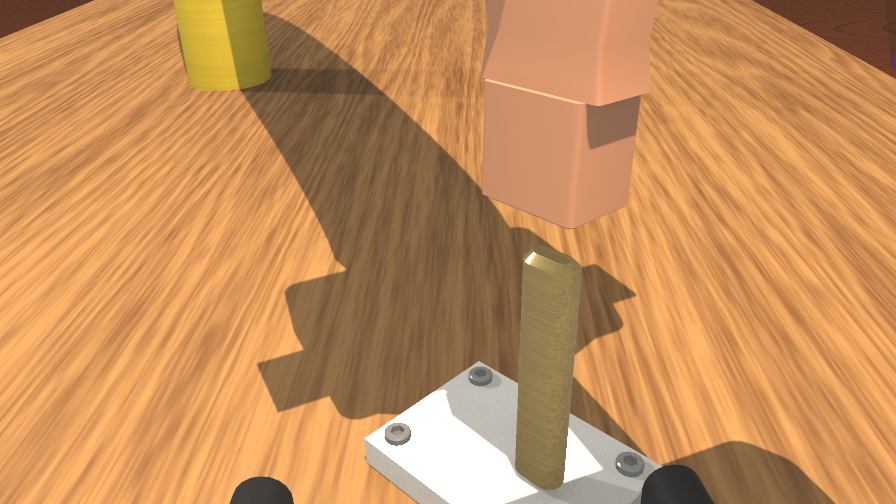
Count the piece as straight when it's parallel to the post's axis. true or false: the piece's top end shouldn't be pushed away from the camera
true
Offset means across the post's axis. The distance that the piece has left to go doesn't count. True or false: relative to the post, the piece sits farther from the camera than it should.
False
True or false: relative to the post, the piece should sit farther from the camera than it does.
True
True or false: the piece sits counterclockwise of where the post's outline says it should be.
False.
